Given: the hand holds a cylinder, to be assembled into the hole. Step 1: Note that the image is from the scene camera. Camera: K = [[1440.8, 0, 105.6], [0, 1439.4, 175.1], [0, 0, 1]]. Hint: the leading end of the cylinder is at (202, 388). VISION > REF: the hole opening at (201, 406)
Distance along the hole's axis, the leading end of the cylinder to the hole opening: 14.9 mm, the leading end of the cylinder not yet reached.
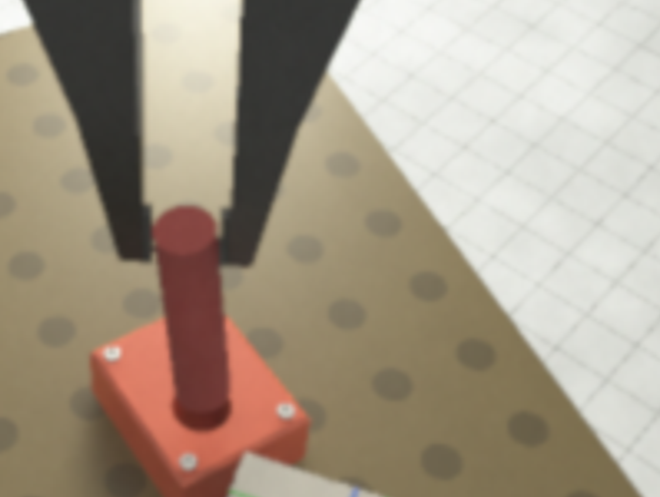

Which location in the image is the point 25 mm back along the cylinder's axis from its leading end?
(196, 339)
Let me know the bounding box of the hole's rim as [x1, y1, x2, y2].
[171, 381, 232, 432]
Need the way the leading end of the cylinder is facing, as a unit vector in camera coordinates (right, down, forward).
[0.11, 0.68, 0.73]
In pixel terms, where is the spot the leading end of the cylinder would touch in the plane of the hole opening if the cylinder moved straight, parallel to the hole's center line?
(201, 415)
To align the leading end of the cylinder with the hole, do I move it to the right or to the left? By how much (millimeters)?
0.0 mm
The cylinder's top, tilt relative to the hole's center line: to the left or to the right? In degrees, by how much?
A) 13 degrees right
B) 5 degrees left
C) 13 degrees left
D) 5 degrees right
B
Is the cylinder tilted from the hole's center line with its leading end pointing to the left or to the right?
Right
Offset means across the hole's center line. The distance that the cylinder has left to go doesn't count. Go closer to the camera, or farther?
Farther.
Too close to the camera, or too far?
Too close.
